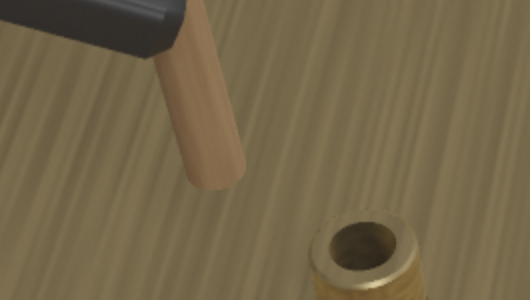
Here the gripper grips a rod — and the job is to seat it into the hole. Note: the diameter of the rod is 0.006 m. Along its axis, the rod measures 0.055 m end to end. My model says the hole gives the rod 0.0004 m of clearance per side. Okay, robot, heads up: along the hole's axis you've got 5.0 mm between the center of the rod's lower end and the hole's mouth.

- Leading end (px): [217, 171]
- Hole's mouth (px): [362, 246]
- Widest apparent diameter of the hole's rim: 68 px
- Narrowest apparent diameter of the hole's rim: 48 px
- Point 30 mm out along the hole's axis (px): [325, 28]
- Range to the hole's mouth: 27.4 cm
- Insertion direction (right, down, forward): [-0.03, 0.71, 0.70]
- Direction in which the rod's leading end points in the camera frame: [0.01, 0.71, 0.71]
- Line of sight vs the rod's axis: 46°
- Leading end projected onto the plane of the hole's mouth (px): [224, 205]
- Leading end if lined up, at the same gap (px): [356, 212]
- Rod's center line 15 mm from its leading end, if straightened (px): [193, 64]
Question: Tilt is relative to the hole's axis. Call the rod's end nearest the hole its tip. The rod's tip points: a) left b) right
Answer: b
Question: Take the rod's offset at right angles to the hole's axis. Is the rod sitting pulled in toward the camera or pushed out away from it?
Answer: Pushed out away from the camera, 9.4 mm.
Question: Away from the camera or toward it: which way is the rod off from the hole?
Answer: away
